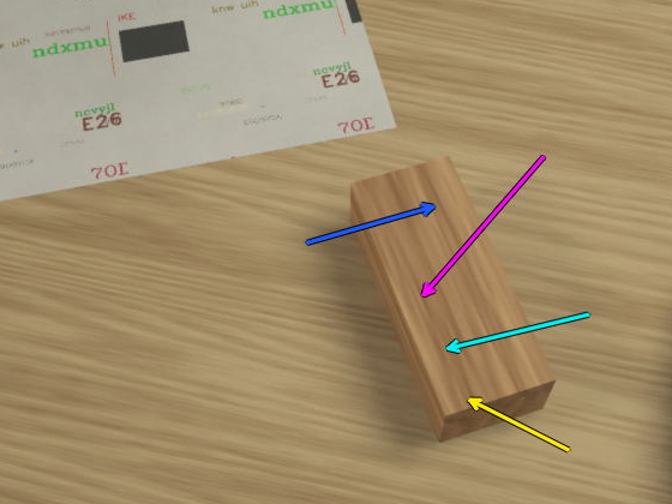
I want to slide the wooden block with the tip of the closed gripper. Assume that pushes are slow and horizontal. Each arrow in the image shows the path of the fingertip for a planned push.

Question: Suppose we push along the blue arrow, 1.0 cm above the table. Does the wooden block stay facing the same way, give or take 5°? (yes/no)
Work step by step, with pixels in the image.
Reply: The push goes from [307, 242] to [432, 206].
In the image, it goes mostly right.
The center of mass is at [444, 293]. Projected to the push's height, it's at [443, 297].
The push's line passes above the center of mass.
Pushing right, above the center of mass, turns it clockwise.
Answer: no
